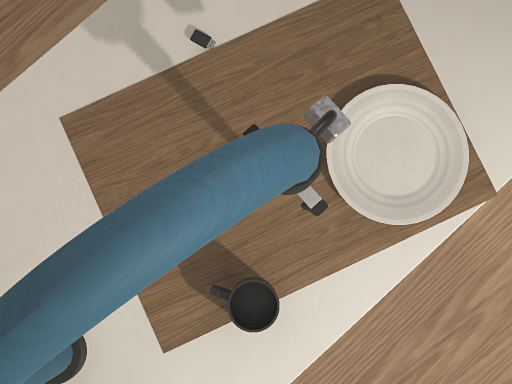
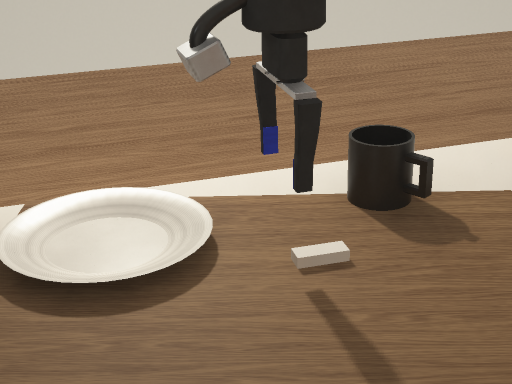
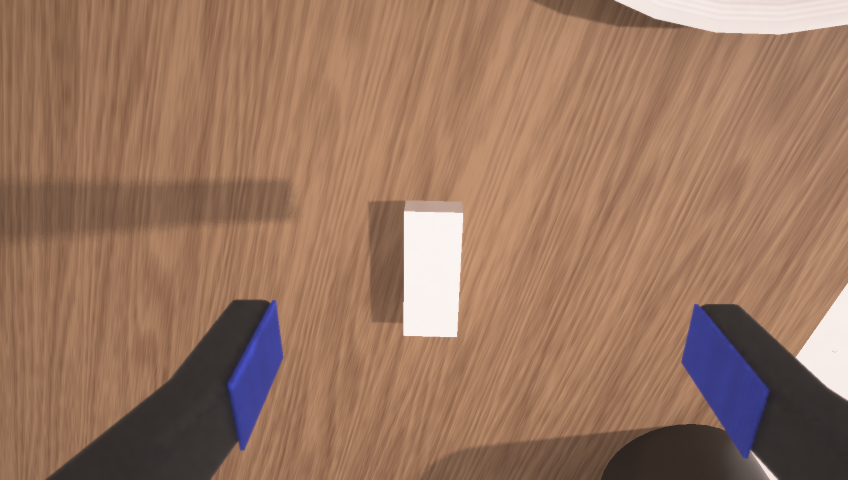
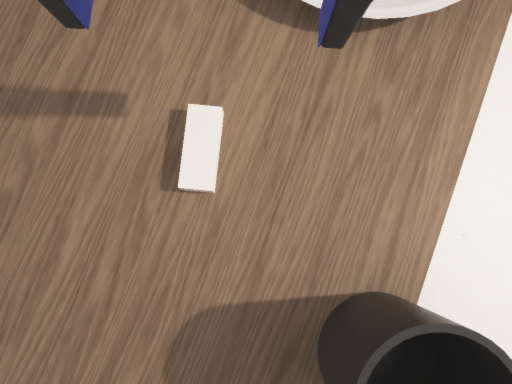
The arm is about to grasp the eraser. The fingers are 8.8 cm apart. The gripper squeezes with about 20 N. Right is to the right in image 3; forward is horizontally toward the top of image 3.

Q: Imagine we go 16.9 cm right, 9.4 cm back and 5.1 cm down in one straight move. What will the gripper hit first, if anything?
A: Nothing
